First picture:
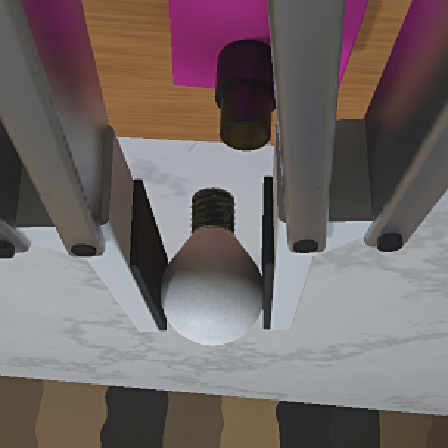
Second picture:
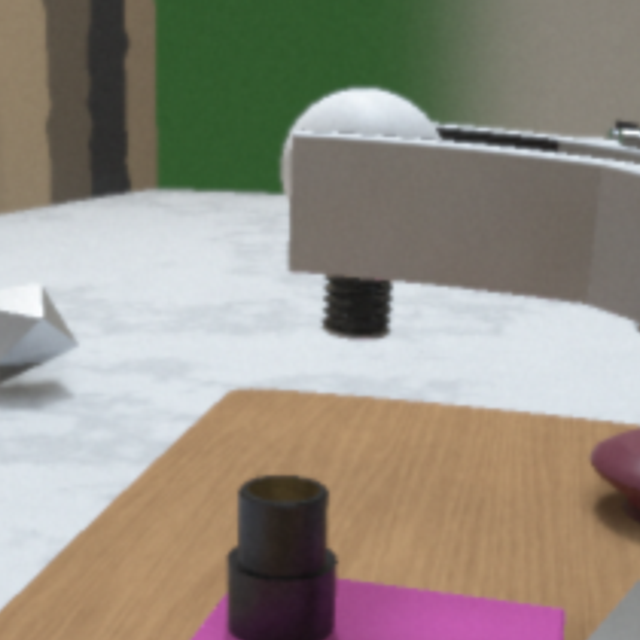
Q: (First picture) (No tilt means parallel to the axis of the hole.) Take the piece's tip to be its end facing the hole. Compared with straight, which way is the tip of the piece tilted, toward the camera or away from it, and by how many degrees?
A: Away from the camera, 2°
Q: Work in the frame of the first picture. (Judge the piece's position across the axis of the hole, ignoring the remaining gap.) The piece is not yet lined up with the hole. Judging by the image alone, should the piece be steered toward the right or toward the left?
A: Toward the right
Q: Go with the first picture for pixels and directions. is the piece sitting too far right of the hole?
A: no
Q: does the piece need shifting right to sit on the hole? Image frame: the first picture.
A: yes
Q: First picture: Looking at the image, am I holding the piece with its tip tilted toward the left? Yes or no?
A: Yes
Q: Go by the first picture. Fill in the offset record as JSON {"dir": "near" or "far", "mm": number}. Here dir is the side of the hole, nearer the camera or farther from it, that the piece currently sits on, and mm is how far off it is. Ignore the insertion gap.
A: {"dir": "near", "mm": 10.2}
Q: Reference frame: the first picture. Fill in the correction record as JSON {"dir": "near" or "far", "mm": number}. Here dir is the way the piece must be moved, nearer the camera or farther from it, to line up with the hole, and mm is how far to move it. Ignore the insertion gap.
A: {"dir": "far", "mm": 10.2}
